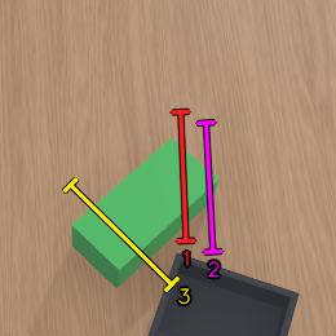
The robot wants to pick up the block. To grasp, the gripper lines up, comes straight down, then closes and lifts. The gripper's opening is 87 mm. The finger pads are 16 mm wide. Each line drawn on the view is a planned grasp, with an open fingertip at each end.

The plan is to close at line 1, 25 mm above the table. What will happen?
It slips out as the fingers close.
